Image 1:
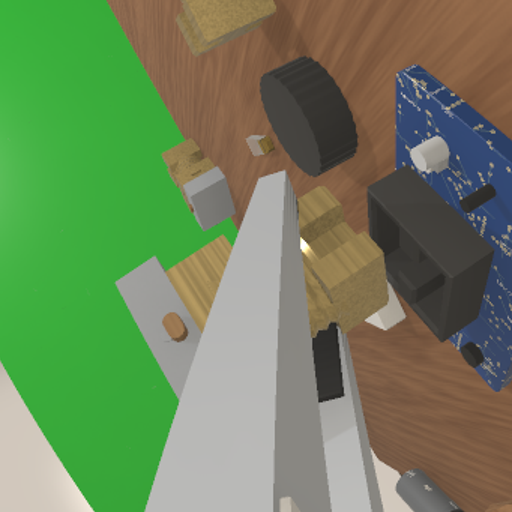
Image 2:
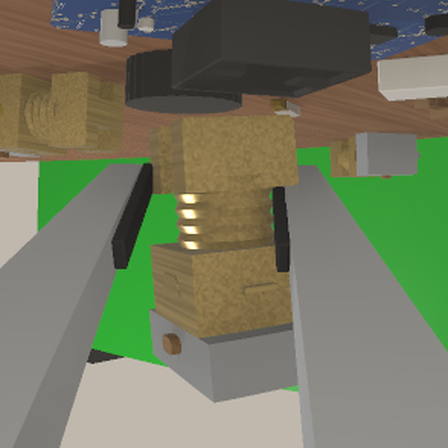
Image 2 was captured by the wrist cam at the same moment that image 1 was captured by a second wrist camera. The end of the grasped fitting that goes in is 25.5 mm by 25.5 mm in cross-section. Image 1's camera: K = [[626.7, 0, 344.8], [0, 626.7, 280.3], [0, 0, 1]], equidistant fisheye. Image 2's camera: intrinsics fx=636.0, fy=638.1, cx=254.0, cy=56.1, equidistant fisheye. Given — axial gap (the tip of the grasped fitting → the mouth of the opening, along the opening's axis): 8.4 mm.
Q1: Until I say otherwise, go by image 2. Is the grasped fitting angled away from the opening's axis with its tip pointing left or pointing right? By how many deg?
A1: 4.1° left
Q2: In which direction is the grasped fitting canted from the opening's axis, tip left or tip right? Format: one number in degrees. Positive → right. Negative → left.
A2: -4.1
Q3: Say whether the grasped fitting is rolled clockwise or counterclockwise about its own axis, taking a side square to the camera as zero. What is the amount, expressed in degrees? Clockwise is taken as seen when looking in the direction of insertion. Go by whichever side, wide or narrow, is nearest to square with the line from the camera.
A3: 21.6° clockwise
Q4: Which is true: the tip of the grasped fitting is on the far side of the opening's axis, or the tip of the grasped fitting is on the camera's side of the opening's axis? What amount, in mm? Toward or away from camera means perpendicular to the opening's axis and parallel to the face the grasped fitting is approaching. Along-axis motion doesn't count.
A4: 5.3 mm to the far side
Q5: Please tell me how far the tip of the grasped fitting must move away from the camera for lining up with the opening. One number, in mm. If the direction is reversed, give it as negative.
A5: -5.3
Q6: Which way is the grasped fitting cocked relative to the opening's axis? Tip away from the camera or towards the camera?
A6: Towards
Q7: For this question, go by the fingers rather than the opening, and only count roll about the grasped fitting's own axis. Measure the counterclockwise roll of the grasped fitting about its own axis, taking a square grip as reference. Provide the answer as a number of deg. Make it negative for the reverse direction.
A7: -24.5
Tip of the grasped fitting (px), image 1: (358, 244)
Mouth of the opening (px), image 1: (405, 268)
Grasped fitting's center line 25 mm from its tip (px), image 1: (275, 298)
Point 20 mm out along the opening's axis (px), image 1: (342, 308)
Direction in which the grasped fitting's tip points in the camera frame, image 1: [0.82, -0.55, 0.19]
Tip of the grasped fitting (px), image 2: (217, 122)
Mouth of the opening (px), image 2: (265, 81)
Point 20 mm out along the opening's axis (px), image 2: (266, 172)
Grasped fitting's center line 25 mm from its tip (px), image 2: (225, 232)
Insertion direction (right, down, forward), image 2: [0.00, -0.97, 0.23]
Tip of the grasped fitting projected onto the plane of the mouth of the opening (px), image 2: (217, 86)
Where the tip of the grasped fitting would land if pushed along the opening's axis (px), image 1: (384, 228)
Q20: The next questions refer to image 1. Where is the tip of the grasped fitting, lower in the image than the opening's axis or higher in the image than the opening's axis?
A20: Higher
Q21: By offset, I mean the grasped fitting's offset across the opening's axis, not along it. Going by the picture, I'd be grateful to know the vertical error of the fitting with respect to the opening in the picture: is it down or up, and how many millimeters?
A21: Up, 11.8 mm
